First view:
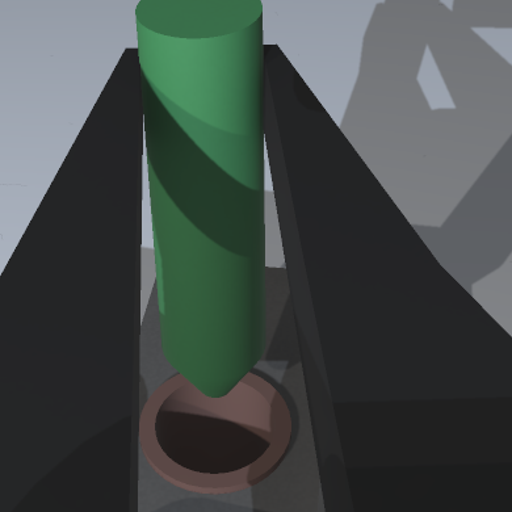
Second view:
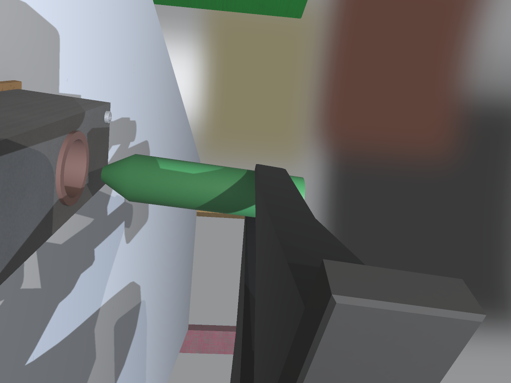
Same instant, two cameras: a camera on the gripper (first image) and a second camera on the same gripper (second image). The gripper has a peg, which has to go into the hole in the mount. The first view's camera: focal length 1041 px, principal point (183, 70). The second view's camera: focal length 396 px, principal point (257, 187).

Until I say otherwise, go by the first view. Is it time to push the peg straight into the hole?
Yes. It's lined up and straight, so guide it straight in.
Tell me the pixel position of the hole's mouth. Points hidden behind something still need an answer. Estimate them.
(214, 423)
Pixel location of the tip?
(215, 385)
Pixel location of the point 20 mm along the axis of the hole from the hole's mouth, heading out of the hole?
(210, 338)
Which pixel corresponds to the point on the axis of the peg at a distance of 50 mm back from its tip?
(204, 137)
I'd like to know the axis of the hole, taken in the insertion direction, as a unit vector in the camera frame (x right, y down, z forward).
[0.05, 0.86, 0.50]
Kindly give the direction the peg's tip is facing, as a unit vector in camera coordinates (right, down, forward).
[0.05, 0.86, 0.50]
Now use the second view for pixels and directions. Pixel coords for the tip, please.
(103, 173)
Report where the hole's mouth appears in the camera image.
(76, 168)
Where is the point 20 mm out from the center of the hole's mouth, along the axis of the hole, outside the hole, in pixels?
(134, 176)
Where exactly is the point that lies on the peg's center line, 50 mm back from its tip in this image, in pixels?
(243, 192)
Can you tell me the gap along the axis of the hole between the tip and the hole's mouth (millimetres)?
9.4 mm
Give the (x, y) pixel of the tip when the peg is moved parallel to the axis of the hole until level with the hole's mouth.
(75, 170)
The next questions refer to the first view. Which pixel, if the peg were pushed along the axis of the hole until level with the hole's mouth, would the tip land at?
(217, 424)
